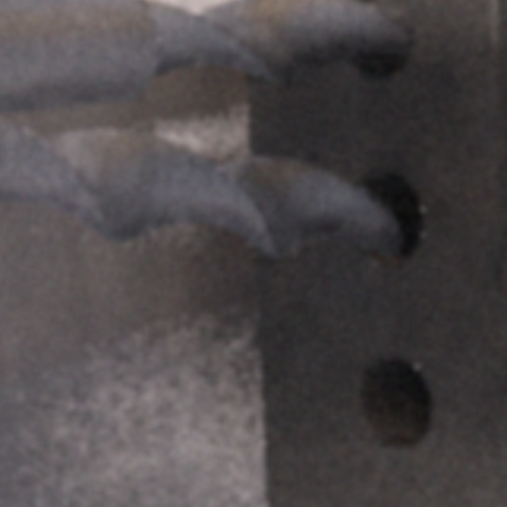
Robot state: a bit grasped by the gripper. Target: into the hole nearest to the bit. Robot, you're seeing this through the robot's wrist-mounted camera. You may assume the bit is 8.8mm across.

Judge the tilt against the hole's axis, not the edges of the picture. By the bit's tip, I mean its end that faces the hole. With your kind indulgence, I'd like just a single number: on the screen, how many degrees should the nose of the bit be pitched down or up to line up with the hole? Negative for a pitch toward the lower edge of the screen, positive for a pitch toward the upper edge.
+9°

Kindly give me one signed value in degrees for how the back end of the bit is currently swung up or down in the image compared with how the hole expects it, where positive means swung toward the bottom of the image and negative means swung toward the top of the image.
-9°

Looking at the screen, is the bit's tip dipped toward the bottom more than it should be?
Yes

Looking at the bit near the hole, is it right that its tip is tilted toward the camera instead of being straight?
No

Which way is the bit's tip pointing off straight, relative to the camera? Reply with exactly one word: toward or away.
away

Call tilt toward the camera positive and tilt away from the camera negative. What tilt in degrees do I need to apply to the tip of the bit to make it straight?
+12°
